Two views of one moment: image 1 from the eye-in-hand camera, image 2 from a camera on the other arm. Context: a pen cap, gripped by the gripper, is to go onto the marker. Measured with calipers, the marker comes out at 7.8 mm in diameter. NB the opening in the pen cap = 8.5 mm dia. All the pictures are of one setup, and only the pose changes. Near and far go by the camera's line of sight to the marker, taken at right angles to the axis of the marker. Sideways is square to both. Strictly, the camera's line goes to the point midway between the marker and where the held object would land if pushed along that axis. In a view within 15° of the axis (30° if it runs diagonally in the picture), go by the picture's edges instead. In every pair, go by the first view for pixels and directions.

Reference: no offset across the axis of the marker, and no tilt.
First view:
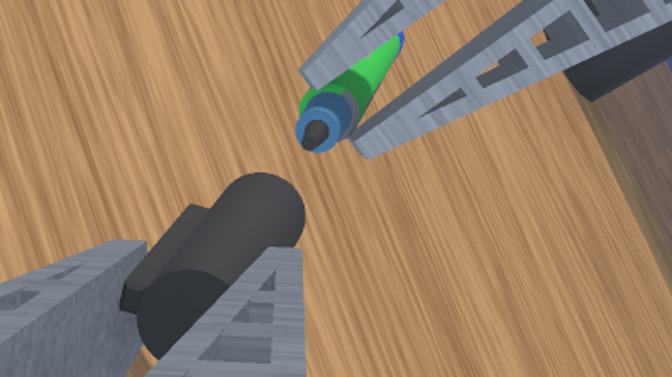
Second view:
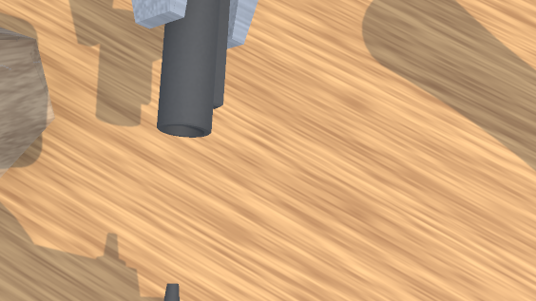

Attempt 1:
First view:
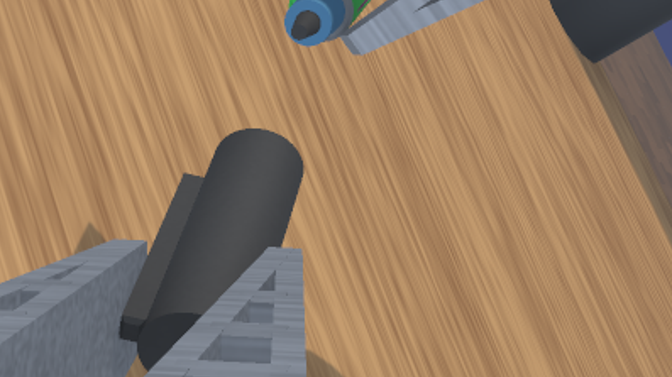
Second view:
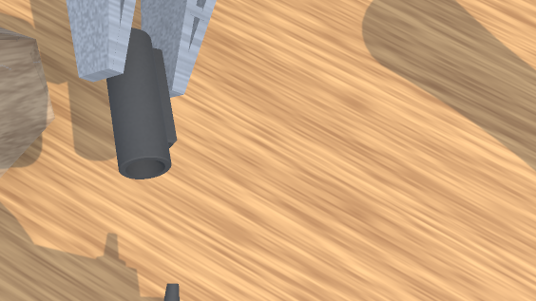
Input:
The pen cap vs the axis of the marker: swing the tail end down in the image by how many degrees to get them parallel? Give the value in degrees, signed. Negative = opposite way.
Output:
-19.0

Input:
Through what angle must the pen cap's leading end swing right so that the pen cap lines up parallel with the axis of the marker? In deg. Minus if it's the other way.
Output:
-0.7
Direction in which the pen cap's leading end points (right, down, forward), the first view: [0.03, -0.49, 0.87]
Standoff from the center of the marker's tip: 25.0 mm

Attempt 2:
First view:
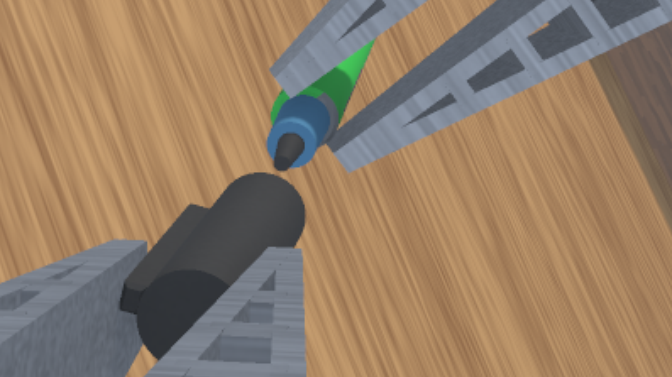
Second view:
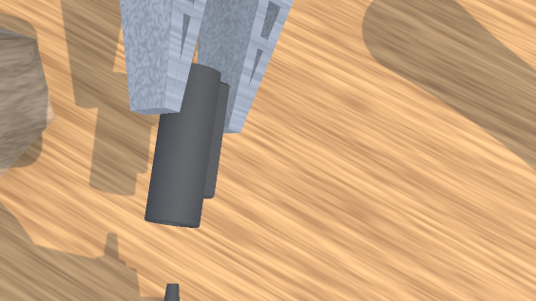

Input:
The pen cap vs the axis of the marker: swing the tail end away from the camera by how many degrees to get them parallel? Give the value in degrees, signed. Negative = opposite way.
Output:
+4.5

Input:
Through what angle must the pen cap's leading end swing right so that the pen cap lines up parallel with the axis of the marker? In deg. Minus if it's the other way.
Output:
-2.9
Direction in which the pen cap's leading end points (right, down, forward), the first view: [0.02, -0.18, 0.98]
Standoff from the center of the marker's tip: 12.3 mm
